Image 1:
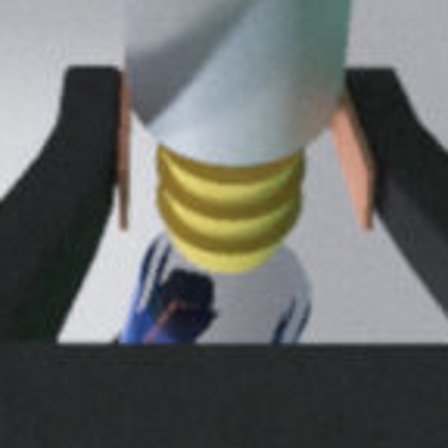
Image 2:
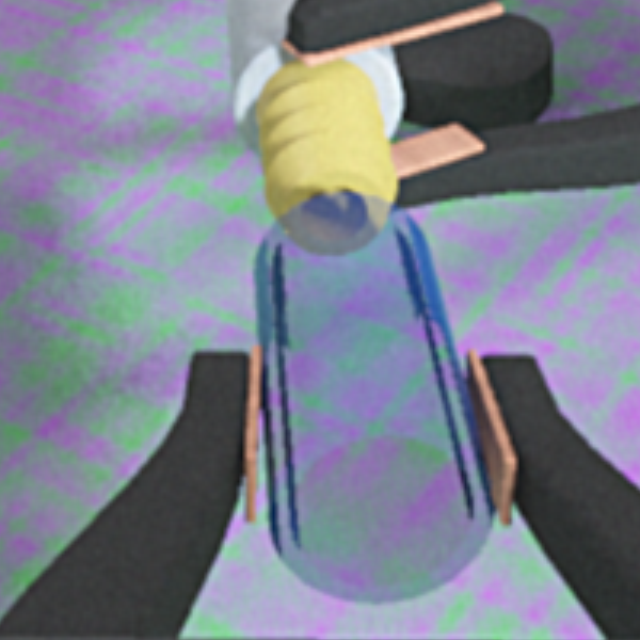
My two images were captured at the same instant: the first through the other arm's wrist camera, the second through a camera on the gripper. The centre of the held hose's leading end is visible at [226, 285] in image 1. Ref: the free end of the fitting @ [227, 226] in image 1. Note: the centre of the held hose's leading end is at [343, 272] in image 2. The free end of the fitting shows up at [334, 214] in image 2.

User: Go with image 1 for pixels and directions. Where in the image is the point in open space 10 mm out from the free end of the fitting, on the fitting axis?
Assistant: [225, 277]
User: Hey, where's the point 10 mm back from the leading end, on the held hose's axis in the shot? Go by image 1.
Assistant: [210, 328]
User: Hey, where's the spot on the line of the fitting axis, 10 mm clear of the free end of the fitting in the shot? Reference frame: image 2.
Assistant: [342, 263]
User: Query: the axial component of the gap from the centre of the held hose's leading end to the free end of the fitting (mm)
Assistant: 11.6 mm
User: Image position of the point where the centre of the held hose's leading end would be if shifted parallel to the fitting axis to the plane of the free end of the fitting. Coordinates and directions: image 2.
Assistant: [334, 215]
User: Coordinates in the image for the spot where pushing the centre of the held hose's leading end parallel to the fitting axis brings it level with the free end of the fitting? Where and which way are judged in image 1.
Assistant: [228, 226]
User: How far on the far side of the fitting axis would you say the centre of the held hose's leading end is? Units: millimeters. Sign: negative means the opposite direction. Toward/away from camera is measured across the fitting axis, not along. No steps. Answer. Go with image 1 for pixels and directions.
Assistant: 0.0
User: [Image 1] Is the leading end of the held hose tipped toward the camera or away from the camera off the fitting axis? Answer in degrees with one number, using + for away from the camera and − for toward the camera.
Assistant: -1.1
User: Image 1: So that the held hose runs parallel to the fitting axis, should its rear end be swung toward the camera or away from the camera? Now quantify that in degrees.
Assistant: toward, 1.1 degrees
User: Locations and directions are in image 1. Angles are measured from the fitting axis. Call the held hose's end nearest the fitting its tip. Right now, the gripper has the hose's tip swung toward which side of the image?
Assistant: Right
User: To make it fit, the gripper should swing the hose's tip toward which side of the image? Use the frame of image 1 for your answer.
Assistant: Left
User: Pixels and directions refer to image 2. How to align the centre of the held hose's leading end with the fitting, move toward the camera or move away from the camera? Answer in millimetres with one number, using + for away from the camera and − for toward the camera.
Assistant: -0.1
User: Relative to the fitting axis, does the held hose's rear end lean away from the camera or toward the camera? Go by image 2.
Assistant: toward
